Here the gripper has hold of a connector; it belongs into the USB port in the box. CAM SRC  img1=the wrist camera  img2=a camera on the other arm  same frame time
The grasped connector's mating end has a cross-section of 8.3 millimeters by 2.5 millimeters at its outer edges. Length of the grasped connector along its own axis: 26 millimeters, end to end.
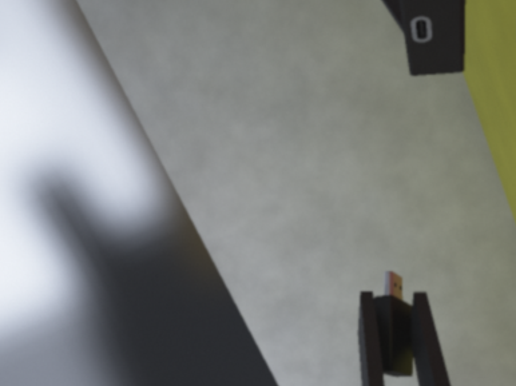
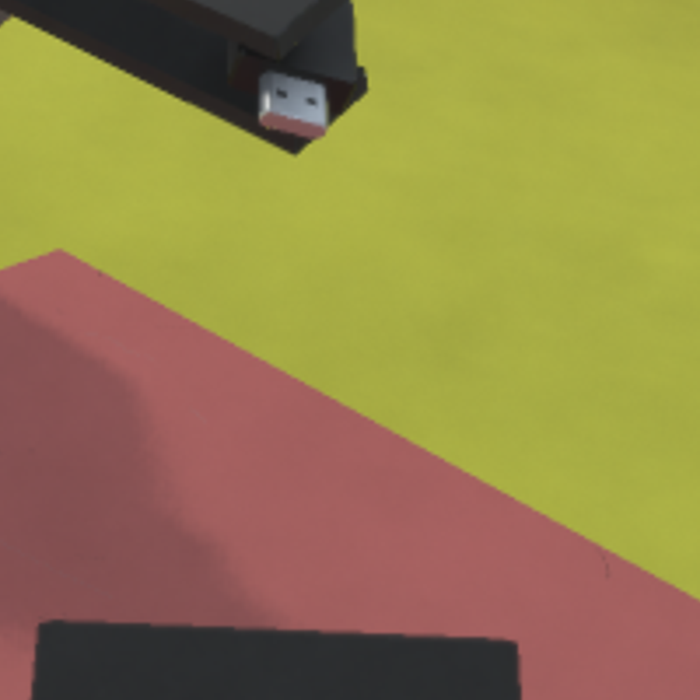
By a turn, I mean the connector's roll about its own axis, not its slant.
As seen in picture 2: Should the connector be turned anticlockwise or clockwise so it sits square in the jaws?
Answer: anticlockwise
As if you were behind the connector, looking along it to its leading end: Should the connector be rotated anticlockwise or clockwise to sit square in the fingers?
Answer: clockwise
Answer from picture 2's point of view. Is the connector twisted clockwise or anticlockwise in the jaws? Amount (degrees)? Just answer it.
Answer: 29 deg clockwise
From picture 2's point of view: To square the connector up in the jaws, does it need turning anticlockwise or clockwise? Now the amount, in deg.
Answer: 29 deg anticlockwise
